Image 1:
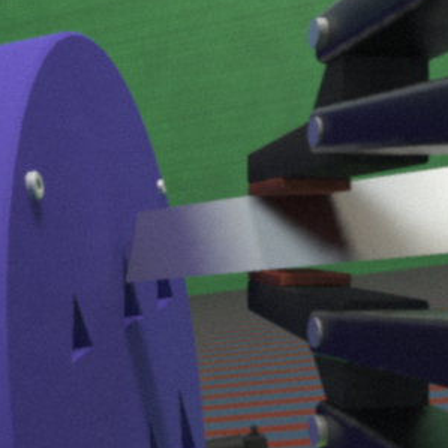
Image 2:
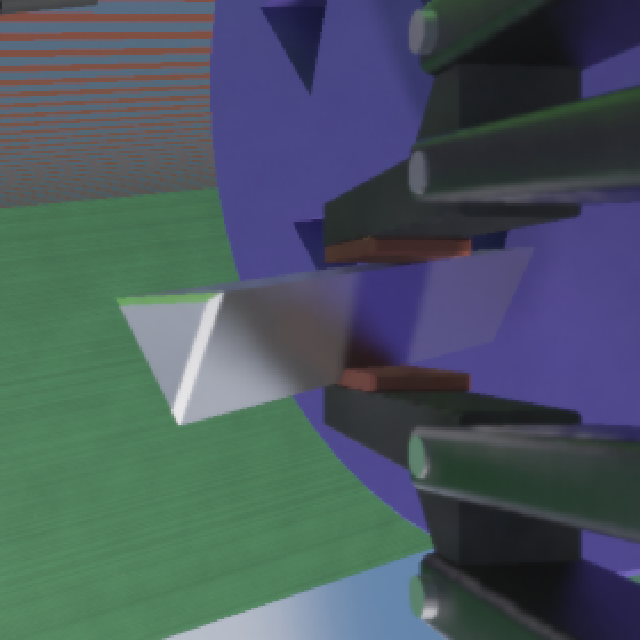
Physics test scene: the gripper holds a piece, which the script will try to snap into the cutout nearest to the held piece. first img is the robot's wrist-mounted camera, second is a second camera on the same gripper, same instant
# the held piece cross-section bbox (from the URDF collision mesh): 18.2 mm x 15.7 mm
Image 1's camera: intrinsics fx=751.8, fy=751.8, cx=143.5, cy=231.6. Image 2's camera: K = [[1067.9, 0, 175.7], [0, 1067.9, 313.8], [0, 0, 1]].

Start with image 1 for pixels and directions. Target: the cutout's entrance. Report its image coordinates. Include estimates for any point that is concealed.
[130, 299]

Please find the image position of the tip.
[139, 257]

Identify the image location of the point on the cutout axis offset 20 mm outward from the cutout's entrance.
[213, 288]

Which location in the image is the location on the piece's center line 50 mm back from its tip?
[355, 233]

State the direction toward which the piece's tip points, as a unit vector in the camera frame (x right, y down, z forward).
[-0.87, 0.11, 0.47]

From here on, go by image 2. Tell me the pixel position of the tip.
[490, 280]

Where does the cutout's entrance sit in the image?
[482, 223]

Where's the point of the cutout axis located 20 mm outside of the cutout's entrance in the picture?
[395, 235]

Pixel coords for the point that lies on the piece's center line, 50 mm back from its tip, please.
[314, 312]

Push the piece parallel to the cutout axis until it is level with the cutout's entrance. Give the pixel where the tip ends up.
[509, 277]

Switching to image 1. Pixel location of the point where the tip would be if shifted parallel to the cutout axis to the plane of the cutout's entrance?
[120, 259]

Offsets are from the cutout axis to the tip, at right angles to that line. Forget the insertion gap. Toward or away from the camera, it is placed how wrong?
Too much toward the camera

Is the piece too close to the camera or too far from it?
Too close

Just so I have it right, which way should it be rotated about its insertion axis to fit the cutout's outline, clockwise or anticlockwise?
Anticlockwise

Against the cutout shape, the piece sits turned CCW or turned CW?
CW

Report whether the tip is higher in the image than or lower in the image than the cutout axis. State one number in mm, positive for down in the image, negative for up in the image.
-10

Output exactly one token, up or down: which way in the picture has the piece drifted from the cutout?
up

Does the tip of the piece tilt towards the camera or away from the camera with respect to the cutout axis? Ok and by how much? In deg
away, 16.5 deg
